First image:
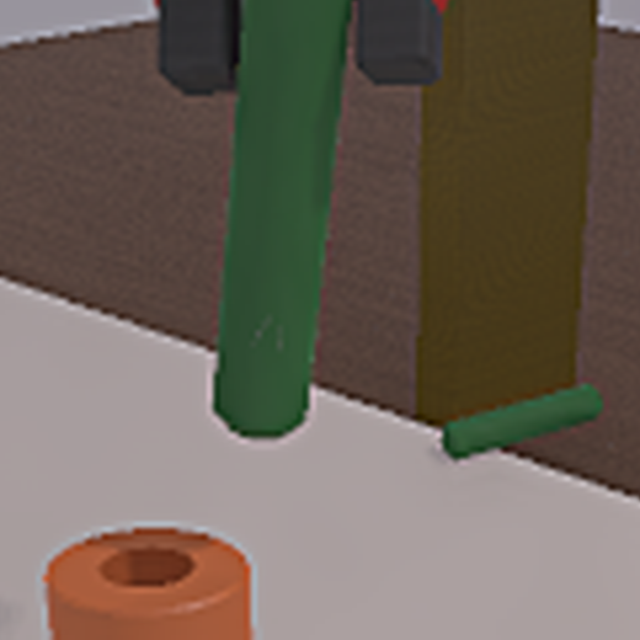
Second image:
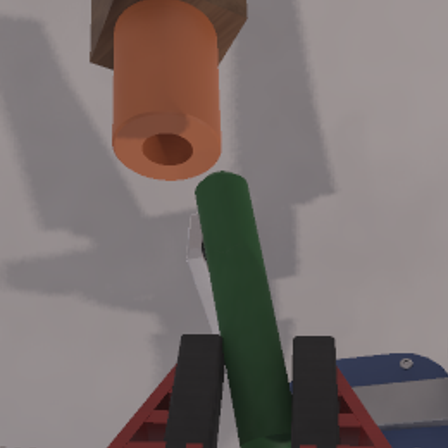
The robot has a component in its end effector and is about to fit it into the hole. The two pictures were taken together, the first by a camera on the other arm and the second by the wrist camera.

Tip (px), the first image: [257, 428]
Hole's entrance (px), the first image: [146, 567]
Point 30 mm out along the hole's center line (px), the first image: [121, 229]
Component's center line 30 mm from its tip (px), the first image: [291, 72]
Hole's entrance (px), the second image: [167, 150]
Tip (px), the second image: [220, 181]
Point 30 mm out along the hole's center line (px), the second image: [169, 306]
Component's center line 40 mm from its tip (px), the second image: [265, 417]
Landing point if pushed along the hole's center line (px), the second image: [217, 122]
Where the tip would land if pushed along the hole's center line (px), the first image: [262, 548]

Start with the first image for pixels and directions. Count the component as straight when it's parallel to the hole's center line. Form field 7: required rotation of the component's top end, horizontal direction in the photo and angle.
Left, 7.2°

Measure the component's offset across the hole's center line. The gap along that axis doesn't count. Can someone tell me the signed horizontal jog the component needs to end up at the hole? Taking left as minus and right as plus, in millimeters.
-10.9 mm

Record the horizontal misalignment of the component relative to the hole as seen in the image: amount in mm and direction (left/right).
10.9 mm right

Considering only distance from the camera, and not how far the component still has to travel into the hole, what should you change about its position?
Move it closer to the camera

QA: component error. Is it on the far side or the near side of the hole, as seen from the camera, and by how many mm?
Far side, 3.4 mm

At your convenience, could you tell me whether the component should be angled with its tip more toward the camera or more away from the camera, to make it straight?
Toward

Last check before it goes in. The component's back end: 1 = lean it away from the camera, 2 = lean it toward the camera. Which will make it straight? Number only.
1
